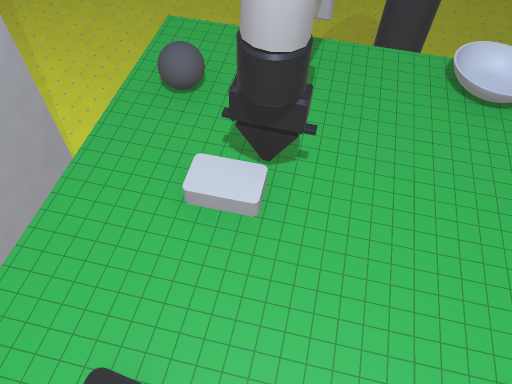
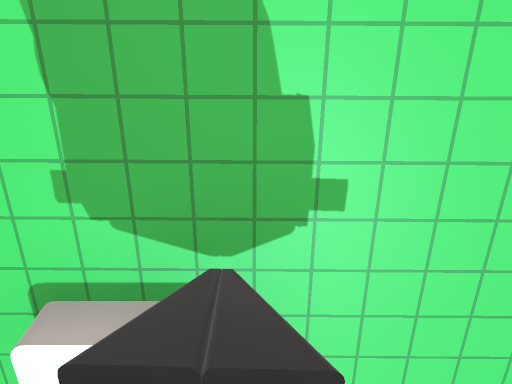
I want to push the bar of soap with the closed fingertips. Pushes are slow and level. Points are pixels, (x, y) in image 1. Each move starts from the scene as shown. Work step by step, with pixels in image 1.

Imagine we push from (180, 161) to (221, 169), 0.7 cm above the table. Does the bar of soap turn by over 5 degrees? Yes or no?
Center of mass: (226, 184)
Looking along the push, its line passes 2.2 cm left of the center of mass.
Pushing on the left turns it clockwise.
Answer: Yes

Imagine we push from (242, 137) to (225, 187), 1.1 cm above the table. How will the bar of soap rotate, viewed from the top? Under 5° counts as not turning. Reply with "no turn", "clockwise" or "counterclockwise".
Center of mass: (226, 184)
The line of the push goes through the center of mass.
That leaves almost no lever to turn it.
Answer: no turn

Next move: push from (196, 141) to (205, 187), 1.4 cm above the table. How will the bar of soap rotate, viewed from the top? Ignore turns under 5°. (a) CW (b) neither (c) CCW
Center of mass: (226, 184)
Looking along the push, its line passes 2.2 cm right of the center of mass.
Pushing on the right turns it counterclockwise.
Answer: c

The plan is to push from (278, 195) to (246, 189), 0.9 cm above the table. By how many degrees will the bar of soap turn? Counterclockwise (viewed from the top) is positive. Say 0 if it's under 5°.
Center of mass: (226, 184)
The line of the push goes through the center of mass.
That leaves almost no lever to turn it.
Answer: 0

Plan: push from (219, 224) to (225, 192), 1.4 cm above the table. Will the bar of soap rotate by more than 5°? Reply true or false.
Center of mass: (226, 184)
Looking along the push, its line passes 0.1 cm right of the center of mass.
That leaves almost no lever to turn it.
Answer: false
